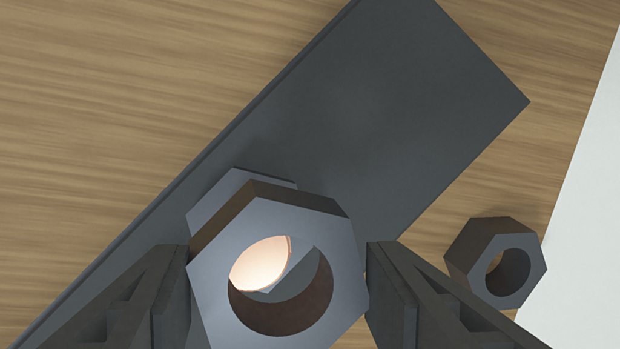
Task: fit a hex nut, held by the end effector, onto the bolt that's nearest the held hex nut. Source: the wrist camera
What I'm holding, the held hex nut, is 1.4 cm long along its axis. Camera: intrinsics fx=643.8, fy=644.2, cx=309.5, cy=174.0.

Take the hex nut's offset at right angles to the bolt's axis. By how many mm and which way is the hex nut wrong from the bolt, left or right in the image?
4 mm right
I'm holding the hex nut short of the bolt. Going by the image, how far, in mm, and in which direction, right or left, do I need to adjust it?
4 mm, left
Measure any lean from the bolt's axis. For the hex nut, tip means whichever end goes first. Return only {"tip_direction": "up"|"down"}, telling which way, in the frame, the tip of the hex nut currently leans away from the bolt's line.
{"tip_direction": "up"}
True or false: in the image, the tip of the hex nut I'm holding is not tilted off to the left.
False
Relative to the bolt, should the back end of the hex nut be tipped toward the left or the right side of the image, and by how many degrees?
Toward the left side, 4 degrees
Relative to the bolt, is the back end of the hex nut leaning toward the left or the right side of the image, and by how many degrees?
Toward the right side, 4 degrees
